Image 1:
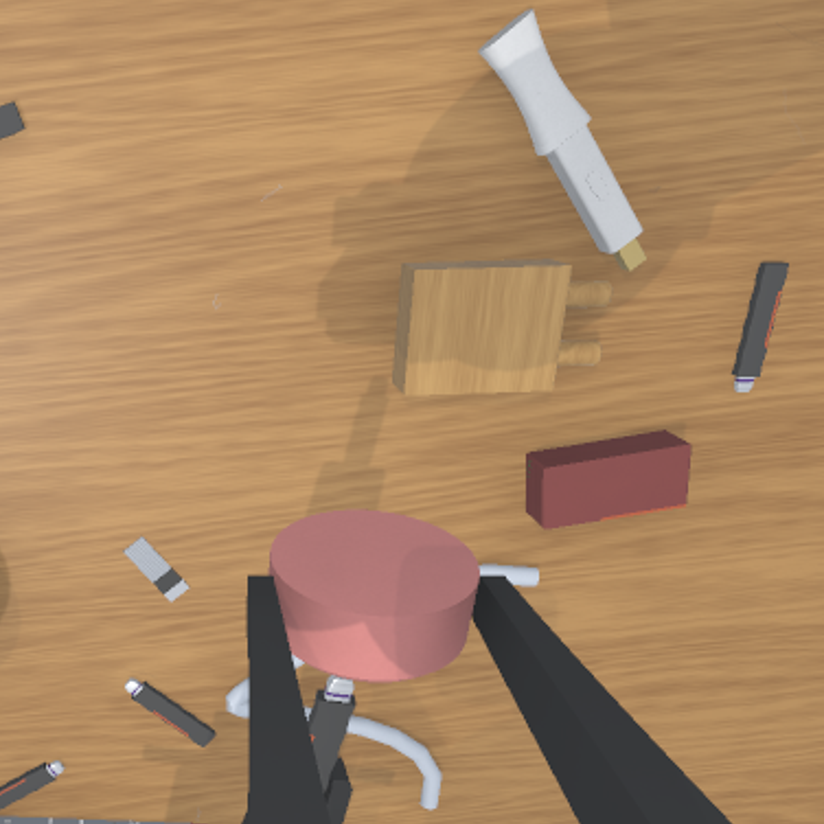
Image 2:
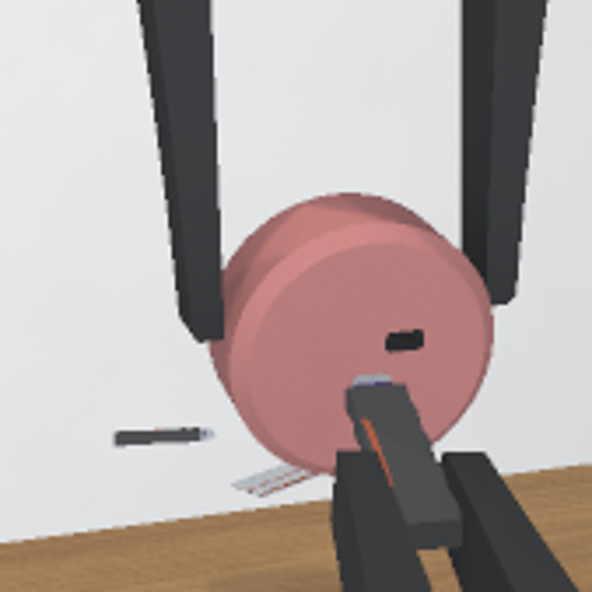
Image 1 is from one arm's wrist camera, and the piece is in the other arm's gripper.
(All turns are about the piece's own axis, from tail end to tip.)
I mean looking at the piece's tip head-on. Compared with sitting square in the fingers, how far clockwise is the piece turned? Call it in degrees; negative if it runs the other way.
6
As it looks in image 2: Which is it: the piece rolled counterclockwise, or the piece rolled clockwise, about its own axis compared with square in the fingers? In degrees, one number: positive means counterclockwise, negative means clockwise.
6
